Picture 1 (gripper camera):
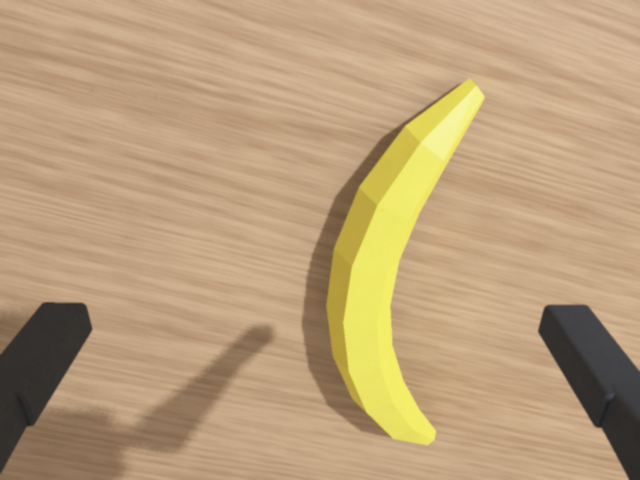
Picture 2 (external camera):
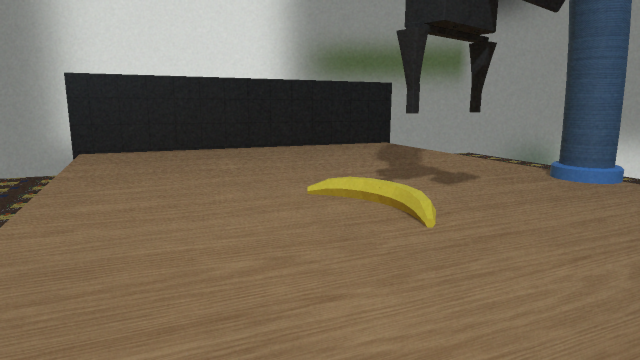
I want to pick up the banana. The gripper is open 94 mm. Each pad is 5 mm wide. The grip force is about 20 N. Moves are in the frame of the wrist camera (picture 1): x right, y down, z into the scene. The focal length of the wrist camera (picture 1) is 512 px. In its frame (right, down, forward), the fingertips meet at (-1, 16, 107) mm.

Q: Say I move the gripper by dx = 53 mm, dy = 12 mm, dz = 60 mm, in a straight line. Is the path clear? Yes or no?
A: Yes

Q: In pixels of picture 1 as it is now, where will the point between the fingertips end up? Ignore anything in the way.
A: (479, 326)
